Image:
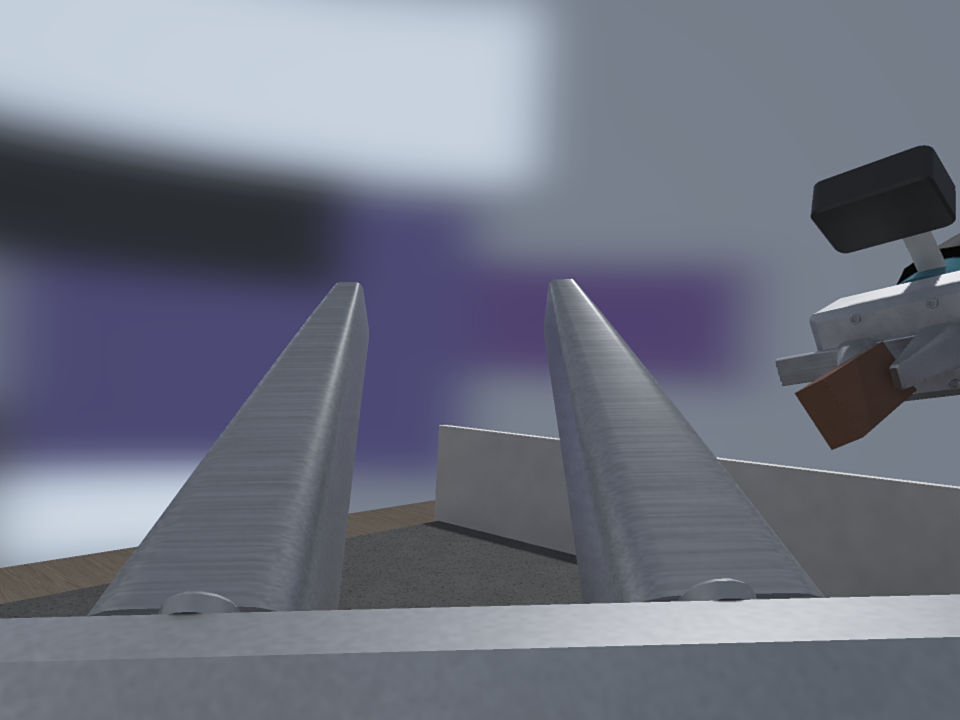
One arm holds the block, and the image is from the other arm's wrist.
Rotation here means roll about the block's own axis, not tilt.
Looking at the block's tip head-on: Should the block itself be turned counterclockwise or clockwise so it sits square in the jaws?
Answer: clockwise
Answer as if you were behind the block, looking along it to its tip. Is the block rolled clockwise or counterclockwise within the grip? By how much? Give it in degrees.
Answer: clockwise, 18°
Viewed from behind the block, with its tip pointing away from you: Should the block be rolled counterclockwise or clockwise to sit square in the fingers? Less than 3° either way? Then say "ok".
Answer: counterclockwise
